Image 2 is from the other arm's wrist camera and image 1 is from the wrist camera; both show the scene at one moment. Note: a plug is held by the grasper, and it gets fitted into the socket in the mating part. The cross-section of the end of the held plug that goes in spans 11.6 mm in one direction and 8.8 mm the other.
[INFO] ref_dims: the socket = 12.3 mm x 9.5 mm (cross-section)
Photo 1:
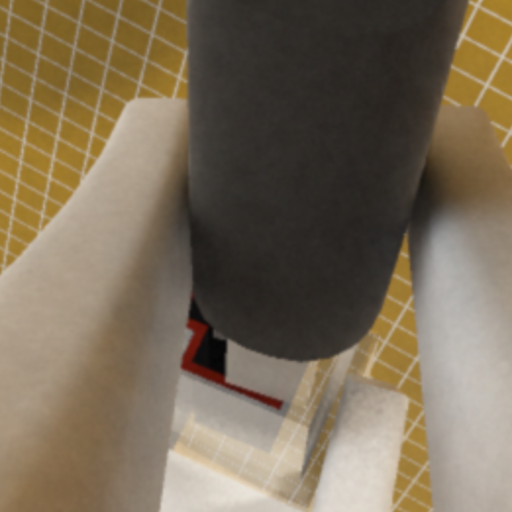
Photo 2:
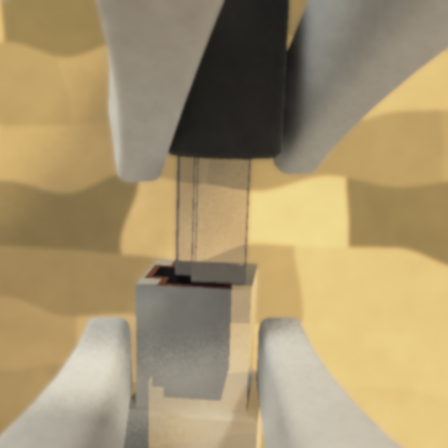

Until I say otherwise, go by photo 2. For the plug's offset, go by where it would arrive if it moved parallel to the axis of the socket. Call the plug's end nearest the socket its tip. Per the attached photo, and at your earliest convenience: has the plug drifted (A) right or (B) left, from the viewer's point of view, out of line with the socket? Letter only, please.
A
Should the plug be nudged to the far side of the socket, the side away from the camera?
Yes
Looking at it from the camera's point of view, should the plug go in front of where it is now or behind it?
behind
